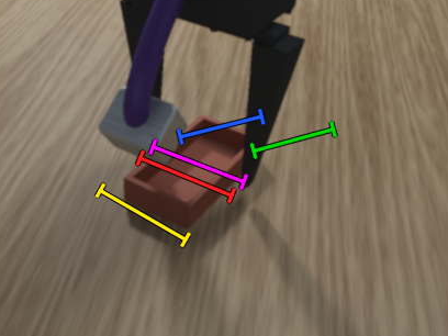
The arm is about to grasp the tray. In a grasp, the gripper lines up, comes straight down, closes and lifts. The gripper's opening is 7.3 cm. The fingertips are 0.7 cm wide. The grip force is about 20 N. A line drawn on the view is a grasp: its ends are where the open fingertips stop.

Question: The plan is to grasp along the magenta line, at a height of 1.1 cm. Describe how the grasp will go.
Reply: It's held firmly, and lifts cleanly.
